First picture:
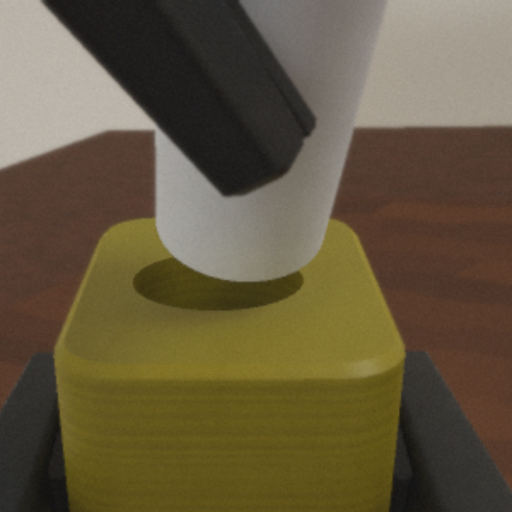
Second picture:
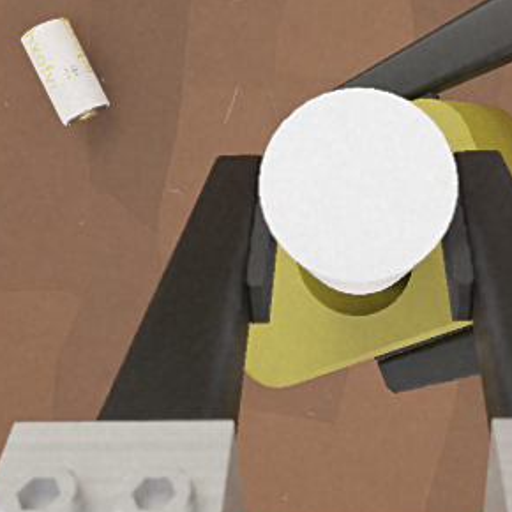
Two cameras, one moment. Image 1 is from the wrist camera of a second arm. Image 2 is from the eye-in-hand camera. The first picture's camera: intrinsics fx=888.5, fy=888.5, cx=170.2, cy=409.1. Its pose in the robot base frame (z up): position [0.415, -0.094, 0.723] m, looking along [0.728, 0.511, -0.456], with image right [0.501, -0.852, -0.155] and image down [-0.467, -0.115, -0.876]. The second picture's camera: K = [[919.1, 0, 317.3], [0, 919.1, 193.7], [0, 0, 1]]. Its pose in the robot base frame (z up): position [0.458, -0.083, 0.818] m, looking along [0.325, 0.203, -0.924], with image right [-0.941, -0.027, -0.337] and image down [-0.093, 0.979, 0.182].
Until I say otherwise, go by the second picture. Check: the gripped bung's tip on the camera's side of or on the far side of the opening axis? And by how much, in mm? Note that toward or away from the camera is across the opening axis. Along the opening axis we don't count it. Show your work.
The second picture: tip at (358, 233), opening at (353, 254)
The first picture: tip at (240, 223), opening at (217, 278)
Let g be the gap along the axis, d the offset away from the second picture's camera, and s the offset downward in the second picture
s ≈ -2.6 mm
In the second picture it looks -1.8 mm out along the axis: 0.37 g + 0.93 d + 0.02 s = -1.8
In the first picture it looks 5.6 mm out along the axis: 0.94 g + 0.34 d + 0.02 s = 5.6
Solving: g = 7.8 mm, d = -5.0 mm
Final answer: Camera's side, 5.0 mm

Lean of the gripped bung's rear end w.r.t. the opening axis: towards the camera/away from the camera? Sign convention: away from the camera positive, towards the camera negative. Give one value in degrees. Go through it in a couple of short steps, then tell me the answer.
Tip at (358, 233)
30 mm back along its center line: (358, 198)
If it were straight, that would be at (267, 261)
The difference has a component of 97.1 px towards the camera
At about 8.32 px/mm, that's 97.1 / 8.32 = 11.7 mm
Its rear end leans asin(11.7 / 30) = 23° that way, so its tip points away from the camera
Final answer: -23

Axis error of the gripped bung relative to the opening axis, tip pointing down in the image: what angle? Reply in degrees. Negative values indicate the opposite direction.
6
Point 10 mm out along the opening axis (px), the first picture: (217, 189)
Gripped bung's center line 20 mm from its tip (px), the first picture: (264, 37)
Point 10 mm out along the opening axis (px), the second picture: (328, 262)
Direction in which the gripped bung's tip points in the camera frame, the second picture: [0.05, 0.17, 0.98]
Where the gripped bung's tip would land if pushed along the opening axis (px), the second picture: (376, 227)
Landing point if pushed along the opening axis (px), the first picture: (239, 294)

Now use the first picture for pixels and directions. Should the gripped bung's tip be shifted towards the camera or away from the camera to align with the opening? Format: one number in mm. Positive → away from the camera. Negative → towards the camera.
5.0

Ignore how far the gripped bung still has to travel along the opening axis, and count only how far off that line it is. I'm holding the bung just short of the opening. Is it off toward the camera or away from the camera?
It's off toward the camera.
